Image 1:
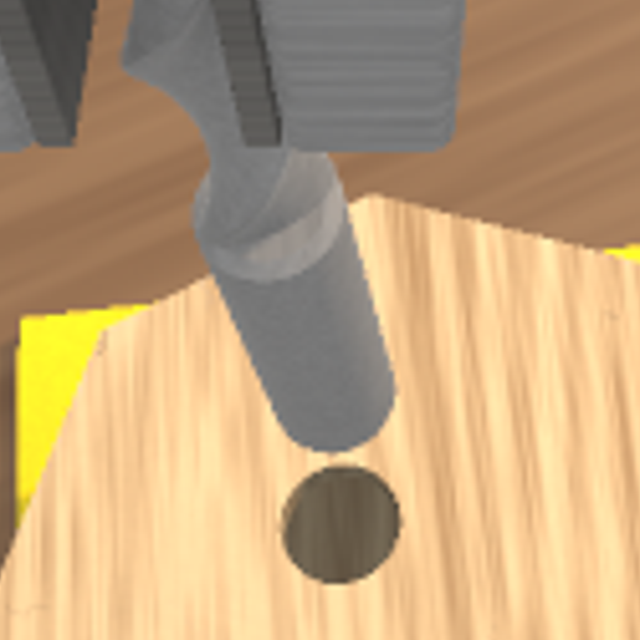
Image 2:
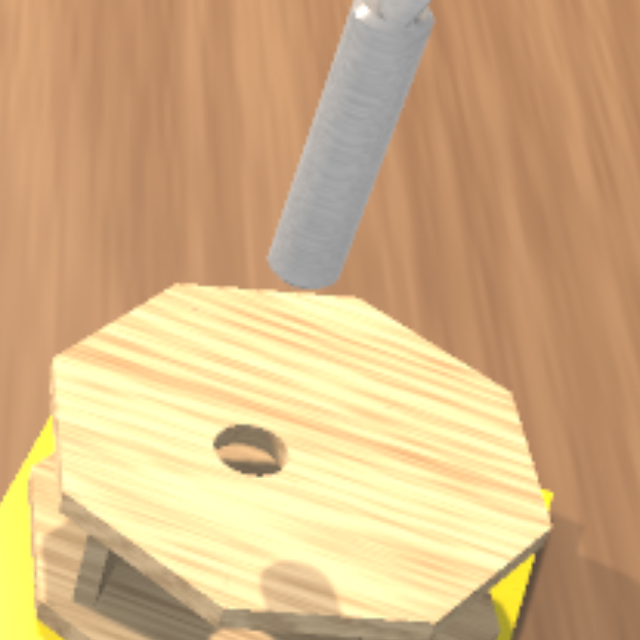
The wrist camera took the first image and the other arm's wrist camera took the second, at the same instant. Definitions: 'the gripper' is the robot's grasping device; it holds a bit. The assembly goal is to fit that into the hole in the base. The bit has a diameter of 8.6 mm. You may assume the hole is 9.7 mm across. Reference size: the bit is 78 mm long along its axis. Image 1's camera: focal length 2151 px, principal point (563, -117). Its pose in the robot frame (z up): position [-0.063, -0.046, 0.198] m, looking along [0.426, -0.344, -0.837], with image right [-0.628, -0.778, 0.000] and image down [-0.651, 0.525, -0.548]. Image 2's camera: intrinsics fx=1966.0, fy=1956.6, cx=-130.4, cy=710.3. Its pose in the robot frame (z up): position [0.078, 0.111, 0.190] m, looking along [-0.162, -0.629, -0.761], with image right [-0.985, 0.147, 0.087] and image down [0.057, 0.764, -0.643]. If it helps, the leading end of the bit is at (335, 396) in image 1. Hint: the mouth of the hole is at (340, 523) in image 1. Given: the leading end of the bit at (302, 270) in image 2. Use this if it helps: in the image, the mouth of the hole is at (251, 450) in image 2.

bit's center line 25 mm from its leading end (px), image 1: (289, 267)
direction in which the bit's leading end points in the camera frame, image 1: [0.02, 0.52, 0.85]
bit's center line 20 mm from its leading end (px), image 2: (353, 126)
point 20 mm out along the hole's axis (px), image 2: (290, 325)
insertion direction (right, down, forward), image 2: [-0.09, 0.64, 0.76]
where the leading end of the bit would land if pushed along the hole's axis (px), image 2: (249, 438)
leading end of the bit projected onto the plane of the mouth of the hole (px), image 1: (364, 509)
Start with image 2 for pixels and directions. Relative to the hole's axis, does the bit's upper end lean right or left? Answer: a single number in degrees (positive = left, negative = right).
-2
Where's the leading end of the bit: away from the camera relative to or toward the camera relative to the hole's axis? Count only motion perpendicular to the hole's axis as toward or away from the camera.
away
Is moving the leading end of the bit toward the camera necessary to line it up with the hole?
yes
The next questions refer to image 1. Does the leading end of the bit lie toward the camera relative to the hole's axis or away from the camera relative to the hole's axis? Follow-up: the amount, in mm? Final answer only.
away, 0.5 mm
